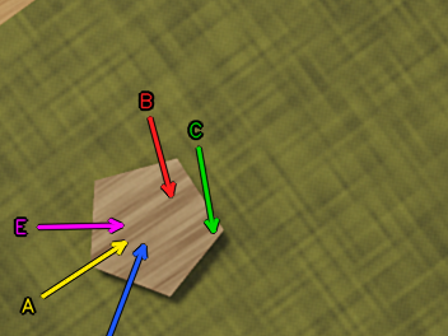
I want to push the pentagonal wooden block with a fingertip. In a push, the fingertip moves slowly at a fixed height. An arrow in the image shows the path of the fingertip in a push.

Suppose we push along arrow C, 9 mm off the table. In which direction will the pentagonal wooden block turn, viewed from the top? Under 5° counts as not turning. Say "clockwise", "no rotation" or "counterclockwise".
clockwise
